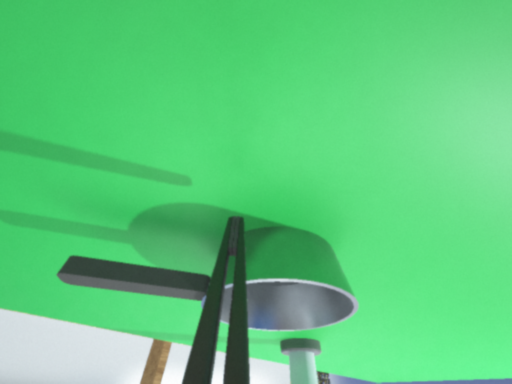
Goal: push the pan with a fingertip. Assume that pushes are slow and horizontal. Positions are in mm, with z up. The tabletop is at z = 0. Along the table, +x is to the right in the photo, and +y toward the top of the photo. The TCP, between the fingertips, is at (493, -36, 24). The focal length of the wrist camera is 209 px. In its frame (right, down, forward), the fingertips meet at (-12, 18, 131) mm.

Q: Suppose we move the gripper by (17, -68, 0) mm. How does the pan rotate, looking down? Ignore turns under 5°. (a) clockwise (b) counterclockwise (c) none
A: c

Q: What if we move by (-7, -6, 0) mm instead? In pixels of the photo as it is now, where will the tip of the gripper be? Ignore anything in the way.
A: (227, 225)

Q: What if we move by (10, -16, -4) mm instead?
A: (253, 230)

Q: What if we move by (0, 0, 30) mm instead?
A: (231, 264)
